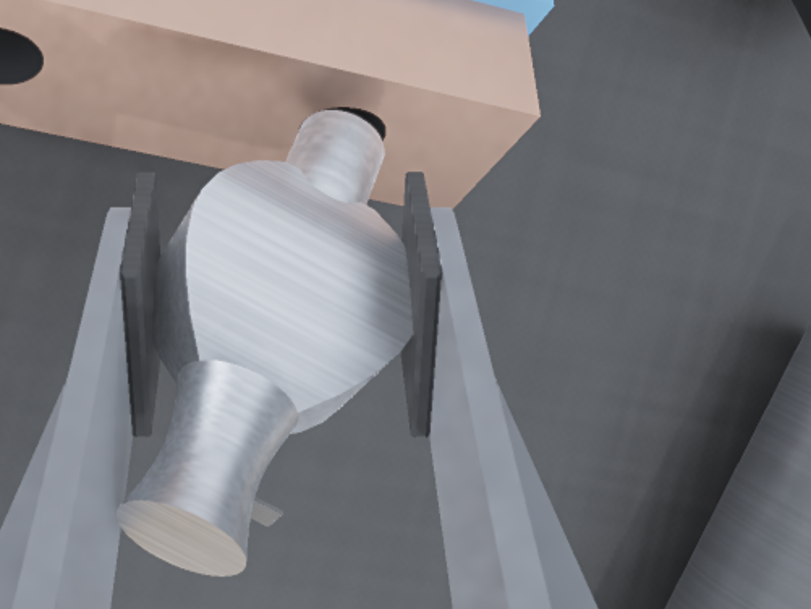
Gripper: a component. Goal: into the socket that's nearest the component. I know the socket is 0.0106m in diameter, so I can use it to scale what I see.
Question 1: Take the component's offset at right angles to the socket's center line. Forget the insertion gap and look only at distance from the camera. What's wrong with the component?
Too close to the camera.
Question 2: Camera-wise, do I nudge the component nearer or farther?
farther
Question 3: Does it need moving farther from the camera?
Yes.
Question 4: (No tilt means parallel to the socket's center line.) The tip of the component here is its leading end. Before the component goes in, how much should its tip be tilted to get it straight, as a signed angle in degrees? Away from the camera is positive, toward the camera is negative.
-8°
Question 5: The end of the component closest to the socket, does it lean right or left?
It leans right.
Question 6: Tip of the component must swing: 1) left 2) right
1
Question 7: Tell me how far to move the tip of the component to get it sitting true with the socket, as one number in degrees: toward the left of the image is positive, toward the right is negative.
18°
